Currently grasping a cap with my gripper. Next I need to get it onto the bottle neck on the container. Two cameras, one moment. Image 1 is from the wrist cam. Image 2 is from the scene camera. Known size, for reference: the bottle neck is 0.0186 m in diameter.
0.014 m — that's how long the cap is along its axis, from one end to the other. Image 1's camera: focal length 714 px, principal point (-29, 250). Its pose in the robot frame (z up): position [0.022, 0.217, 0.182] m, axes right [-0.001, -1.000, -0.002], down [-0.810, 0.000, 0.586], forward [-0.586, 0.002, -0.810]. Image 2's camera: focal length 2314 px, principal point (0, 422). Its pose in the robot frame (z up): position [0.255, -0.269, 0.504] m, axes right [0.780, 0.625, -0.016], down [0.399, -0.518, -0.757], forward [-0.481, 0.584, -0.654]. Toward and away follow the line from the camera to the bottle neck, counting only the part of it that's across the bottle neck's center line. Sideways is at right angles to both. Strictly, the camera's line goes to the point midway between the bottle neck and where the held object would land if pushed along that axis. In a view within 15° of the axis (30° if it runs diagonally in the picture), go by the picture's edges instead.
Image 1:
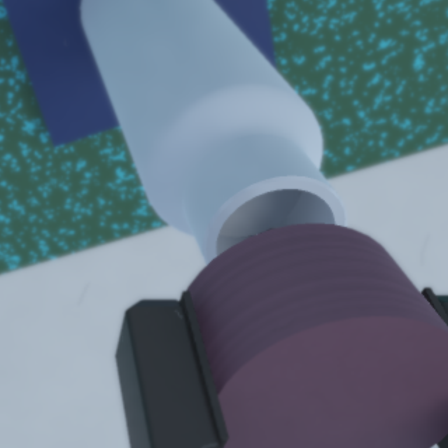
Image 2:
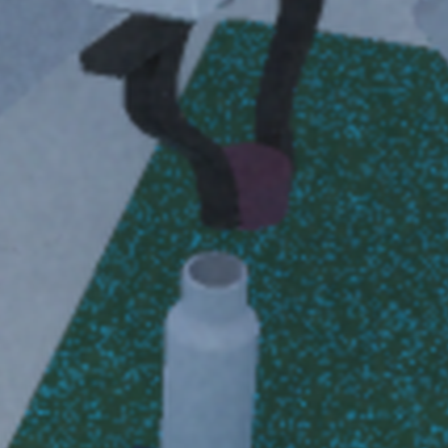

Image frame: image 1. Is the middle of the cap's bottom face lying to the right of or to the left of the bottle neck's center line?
left
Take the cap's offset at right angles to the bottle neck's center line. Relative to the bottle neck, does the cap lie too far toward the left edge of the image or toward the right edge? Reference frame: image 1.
It lies too far toward the left edge.
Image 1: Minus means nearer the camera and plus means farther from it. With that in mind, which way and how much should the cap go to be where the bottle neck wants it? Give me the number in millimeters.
+8.1 mm
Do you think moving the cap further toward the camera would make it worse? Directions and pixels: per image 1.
Yes
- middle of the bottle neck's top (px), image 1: (274, 238)
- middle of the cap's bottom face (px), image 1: (283, 311)
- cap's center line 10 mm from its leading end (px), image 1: (321, 381)
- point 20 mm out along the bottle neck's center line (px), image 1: (337, 343)
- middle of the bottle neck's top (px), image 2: (215, 270)
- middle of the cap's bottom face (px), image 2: (247, 206)
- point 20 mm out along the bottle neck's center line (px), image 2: (218, 213)
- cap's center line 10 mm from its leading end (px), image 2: (249, 177)
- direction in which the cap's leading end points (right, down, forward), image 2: [0.02, 0.76, 0.65]
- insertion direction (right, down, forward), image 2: [0.02, 0.76, 0.65]
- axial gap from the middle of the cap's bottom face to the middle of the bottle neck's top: 20.3 mm
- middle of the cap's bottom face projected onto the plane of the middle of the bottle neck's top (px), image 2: (243, 265)
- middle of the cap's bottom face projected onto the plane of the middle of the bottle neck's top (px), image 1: (228, 207)
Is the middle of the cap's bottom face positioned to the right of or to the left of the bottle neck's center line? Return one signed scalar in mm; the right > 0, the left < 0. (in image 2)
7.9
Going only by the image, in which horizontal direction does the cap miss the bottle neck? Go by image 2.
Rightward
